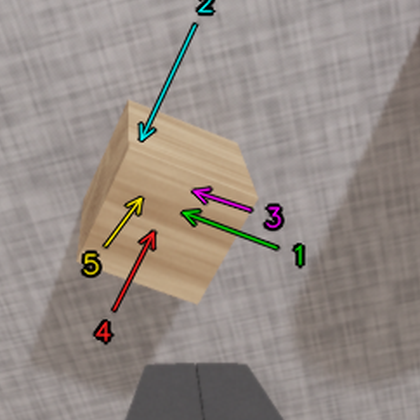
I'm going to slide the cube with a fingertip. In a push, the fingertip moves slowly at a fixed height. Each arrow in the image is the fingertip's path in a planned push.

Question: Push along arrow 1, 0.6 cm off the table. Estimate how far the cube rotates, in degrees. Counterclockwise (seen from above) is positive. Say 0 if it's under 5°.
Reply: -24
